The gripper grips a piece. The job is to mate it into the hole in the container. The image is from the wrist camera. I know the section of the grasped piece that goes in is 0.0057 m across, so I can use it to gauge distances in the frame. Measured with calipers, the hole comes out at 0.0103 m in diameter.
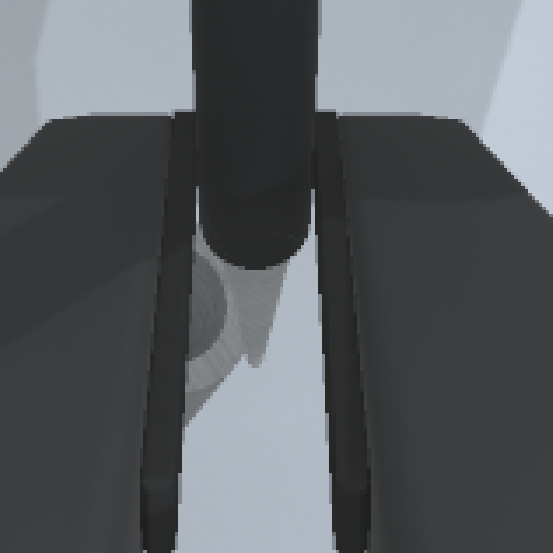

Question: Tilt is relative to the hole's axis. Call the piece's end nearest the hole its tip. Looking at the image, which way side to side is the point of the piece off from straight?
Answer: Right

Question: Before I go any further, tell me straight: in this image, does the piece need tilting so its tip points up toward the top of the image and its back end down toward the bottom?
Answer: Yes

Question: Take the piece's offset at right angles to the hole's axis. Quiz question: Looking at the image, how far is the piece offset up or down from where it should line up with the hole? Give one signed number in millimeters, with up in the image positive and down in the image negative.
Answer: -4 mm

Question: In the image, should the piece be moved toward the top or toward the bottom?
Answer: Top

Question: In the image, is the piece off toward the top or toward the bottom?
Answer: Bottom

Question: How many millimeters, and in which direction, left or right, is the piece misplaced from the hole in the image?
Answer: 7 mm, right

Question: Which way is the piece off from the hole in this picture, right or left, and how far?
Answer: Right, 7 mm

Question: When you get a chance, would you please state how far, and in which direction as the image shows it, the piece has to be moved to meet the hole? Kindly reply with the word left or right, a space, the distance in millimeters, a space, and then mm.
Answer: left 7 mm
